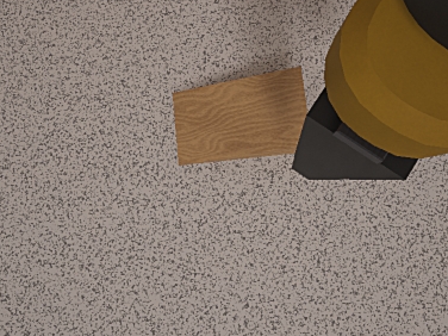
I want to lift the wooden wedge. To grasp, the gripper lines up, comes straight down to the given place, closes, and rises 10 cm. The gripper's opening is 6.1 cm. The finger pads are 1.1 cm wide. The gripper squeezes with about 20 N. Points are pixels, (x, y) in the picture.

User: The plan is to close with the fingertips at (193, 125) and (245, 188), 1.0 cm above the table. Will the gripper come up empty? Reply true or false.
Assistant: true
